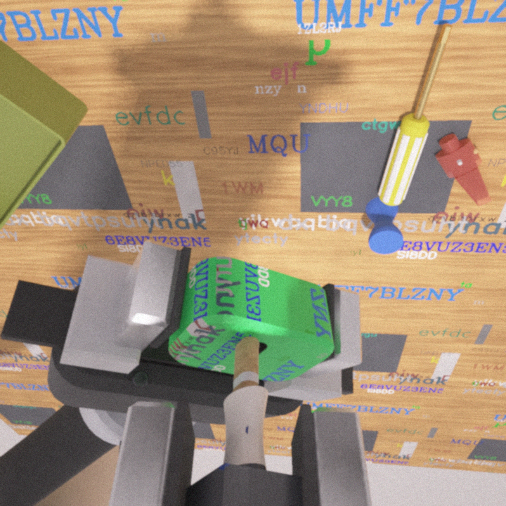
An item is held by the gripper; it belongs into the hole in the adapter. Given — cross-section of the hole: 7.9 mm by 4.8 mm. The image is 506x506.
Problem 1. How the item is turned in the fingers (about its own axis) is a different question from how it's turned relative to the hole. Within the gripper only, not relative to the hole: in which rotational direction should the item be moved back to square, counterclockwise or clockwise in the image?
Counterclockwise
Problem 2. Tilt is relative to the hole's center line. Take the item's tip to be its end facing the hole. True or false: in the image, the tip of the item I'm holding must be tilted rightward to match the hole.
False
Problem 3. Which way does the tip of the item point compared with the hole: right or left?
Right
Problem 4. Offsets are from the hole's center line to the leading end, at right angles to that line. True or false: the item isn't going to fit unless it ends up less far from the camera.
False
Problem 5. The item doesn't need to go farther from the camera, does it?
Yes, it does.
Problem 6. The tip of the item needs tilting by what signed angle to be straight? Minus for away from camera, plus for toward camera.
+4°
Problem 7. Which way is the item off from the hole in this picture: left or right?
left
